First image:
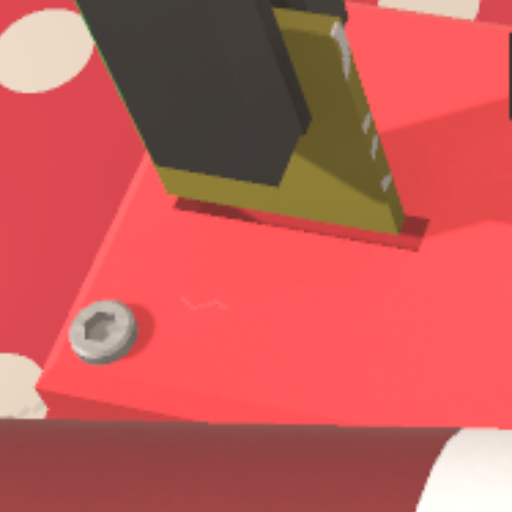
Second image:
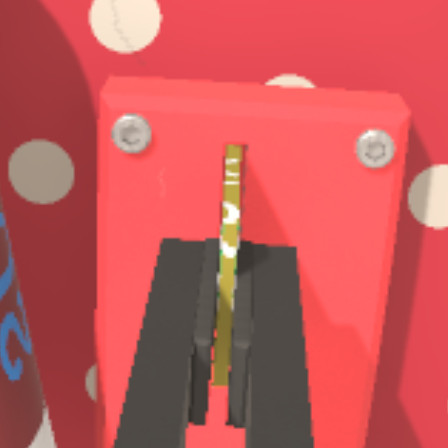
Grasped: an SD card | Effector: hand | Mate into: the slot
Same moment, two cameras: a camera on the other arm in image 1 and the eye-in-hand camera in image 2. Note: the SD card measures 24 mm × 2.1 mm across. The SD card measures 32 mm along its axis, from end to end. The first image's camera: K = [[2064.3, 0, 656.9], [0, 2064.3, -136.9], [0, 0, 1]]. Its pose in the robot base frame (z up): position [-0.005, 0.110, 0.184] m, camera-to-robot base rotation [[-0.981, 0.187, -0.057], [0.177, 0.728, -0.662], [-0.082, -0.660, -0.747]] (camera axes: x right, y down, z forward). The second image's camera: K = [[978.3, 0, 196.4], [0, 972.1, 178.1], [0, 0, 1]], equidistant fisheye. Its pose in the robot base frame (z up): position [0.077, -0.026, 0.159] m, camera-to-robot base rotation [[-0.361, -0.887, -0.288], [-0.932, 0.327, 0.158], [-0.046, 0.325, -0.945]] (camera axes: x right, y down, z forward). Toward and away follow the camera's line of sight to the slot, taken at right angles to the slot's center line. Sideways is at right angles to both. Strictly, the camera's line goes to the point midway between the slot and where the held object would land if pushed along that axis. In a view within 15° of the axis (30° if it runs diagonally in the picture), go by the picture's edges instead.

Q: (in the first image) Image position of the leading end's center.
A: (285, 206)
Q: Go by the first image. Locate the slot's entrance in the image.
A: (300, 213)
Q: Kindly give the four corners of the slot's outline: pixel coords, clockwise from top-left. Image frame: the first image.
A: (186, 177), (430, 219), (418, 252), (172, 208)
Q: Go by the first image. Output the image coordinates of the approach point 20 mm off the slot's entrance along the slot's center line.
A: (253, 95)
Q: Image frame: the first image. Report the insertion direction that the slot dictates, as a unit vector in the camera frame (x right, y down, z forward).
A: [0.08, 0.66, 0.75]
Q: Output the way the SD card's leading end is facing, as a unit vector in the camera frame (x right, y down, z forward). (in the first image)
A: [0.08, 0.66, 0.75]
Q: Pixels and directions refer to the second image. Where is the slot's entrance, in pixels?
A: (231, 219)
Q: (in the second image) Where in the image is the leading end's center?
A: (229, 217)
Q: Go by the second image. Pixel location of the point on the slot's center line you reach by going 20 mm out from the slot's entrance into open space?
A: (229, 271)
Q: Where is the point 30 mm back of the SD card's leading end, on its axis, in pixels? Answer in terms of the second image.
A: (225, 301)
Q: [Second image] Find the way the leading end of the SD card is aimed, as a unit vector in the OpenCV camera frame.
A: [0.05, -0.33, 0.94]
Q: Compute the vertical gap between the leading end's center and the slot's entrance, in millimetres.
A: 1.6 mm
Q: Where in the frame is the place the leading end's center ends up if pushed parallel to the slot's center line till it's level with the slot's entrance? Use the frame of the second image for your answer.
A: (229, 213)
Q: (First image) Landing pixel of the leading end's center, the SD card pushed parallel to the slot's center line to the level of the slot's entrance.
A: (289, 215)
